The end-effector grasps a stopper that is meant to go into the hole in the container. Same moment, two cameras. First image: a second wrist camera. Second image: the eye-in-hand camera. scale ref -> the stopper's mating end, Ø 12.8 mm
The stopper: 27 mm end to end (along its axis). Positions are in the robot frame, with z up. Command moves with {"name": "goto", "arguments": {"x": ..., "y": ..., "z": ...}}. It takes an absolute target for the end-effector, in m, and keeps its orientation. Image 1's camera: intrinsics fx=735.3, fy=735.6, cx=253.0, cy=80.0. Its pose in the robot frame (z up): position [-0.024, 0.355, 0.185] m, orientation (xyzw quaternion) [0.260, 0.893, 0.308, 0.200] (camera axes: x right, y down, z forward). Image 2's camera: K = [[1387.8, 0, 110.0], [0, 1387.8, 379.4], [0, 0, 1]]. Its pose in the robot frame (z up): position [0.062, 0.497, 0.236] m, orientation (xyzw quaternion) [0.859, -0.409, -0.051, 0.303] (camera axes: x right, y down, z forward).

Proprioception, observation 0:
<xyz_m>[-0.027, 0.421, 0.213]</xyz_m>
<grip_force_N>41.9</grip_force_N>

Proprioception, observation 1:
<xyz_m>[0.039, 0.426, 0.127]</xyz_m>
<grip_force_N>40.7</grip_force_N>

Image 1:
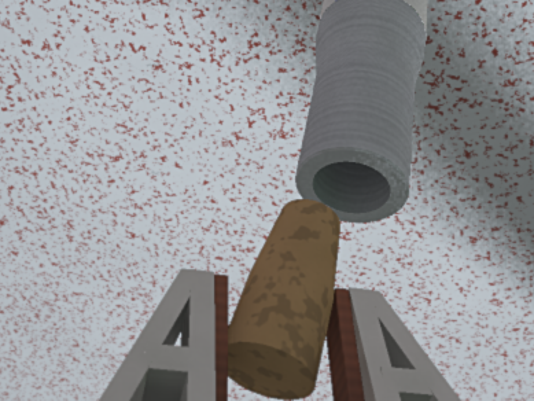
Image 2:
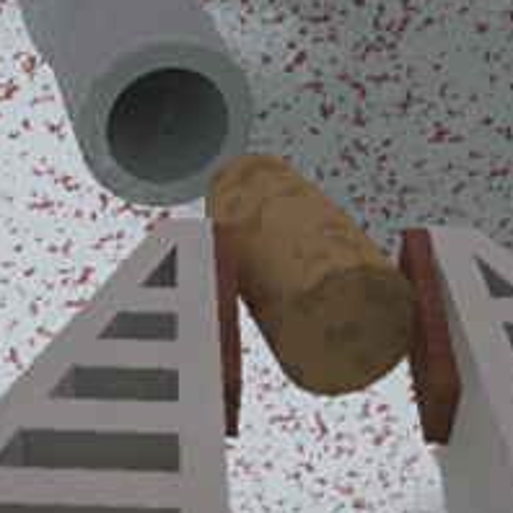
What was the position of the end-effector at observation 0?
[-0.027, 0.421, 0.213]

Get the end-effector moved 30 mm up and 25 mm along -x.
{"name": "goto", "arguments": {"x": 0.014, "y": 0.426, "z": 0.157}}

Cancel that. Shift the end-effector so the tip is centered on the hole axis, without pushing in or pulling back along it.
{"name": "goto", "arguments": {"x": 0.037, "y": 0.433, "z": 0.127}}
